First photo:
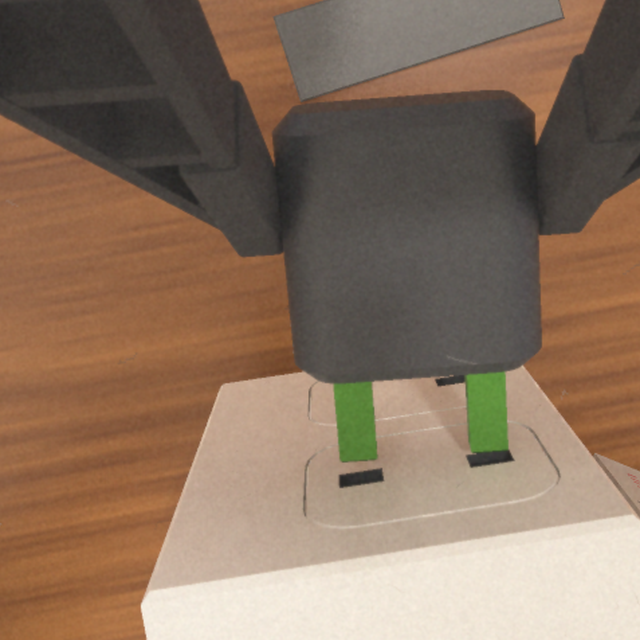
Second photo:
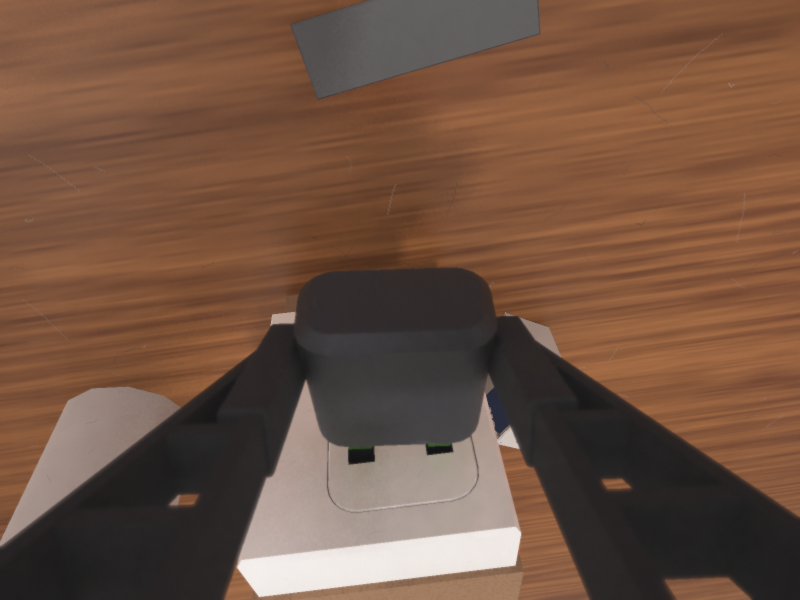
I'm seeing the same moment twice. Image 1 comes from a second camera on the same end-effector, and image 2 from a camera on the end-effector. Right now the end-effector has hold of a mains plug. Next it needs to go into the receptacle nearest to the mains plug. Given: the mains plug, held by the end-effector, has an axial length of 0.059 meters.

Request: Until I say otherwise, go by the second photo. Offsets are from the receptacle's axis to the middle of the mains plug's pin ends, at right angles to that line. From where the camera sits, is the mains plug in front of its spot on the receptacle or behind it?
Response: behind

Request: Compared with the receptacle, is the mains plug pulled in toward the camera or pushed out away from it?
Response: Pushed out

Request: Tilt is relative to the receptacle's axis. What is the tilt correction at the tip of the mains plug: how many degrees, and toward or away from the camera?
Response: 5° toward the camera

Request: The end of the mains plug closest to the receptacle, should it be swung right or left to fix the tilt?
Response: It should be swung right.

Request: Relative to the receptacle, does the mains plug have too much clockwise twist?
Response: Yes.

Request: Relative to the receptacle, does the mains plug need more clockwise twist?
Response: No.
